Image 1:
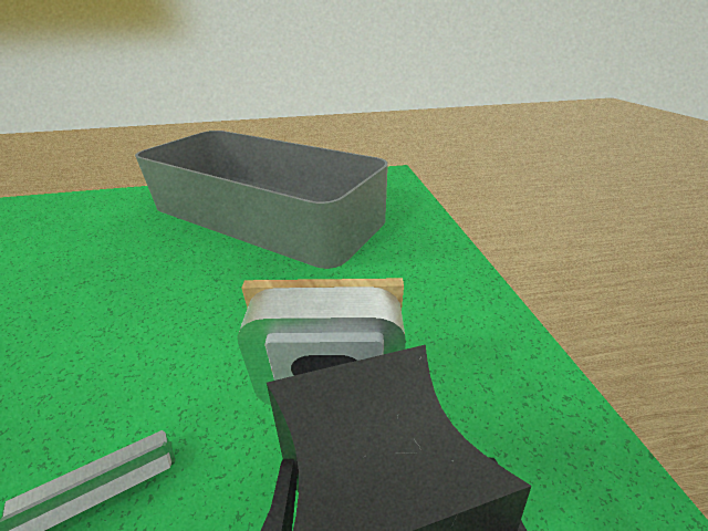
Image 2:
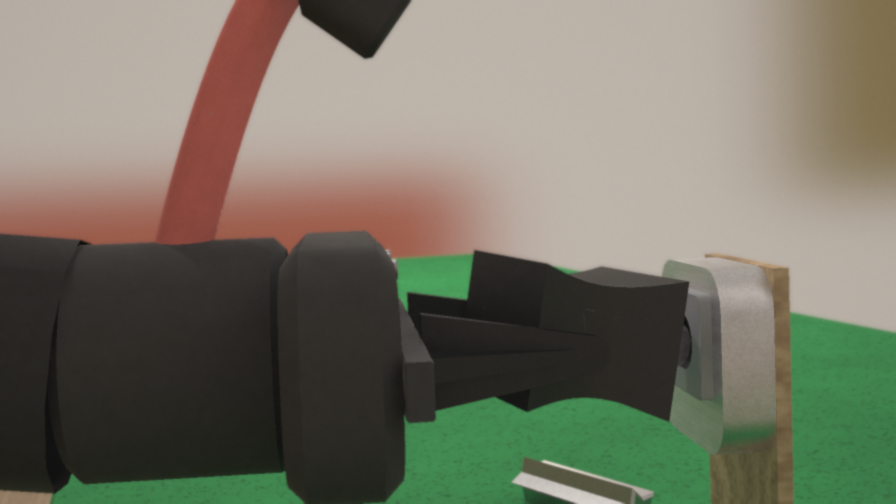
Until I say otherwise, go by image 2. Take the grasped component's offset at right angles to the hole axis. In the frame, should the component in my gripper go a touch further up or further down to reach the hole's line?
up
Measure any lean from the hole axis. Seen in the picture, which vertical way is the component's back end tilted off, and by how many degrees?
Up, 8°
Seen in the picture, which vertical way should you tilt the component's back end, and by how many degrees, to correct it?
Down, 8°
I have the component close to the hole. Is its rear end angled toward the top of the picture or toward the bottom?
Top
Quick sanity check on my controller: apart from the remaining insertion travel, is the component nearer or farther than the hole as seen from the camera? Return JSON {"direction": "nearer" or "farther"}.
{"direction": "nearer"}
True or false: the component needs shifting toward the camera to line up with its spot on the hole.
False
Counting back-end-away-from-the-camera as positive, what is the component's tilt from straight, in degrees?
-18 degrees
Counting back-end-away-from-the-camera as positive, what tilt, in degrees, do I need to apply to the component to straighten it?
18 degrees
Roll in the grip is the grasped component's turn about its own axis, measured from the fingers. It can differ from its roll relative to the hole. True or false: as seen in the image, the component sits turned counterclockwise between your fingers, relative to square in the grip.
True
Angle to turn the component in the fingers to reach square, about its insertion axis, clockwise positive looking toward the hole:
+2°
